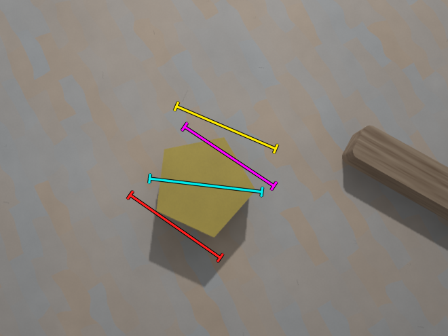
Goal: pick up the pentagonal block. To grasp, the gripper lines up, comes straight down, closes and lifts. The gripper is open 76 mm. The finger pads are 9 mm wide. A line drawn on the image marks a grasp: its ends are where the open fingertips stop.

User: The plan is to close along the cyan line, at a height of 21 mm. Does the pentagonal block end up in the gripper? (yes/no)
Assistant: yes
